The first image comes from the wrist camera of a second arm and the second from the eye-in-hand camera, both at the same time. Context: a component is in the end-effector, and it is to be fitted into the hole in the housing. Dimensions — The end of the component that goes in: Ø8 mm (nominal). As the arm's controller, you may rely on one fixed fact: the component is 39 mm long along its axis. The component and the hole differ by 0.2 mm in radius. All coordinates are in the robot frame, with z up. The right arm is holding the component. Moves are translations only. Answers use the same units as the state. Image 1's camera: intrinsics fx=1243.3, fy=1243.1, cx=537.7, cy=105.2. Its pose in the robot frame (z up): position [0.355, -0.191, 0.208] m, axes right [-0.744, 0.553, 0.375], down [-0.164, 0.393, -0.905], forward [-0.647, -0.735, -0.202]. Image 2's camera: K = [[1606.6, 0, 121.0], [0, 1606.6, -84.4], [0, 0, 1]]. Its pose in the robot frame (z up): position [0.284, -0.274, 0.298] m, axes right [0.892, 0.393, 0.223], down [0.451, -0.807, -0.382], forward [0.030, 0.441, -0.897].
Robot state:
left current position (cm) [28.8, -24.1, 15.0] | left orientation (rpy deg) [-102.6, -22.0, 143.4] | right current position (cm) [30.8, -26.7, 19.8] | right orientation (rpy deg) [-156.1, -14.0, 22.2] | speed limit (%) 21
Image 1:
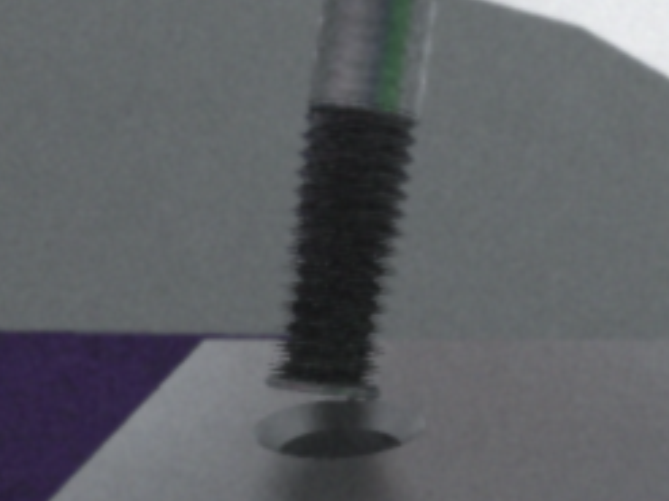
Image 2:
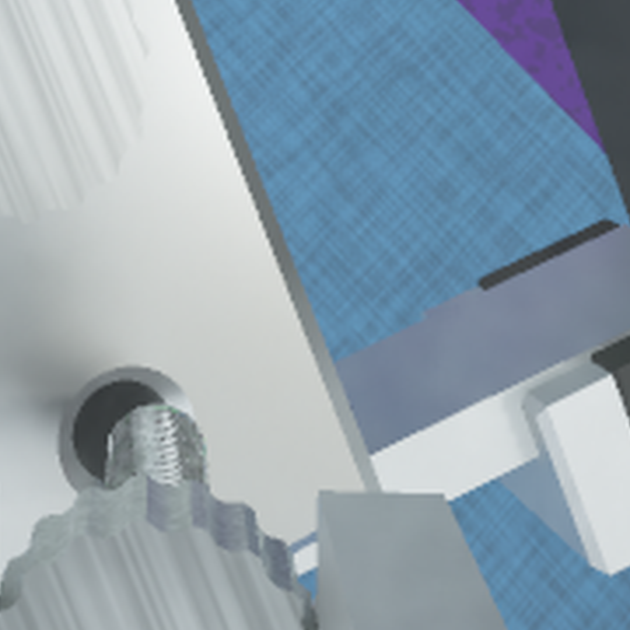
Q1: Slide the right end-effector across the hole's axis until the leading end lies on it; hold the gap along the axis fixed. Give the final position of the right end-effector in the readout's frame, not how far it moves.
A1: [30.7, -26.7, 19.8]
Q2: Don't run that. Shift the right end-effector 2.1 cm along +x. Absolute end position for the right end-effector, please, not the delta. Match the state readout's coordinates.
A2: [32.9, -26.7, 19.8]
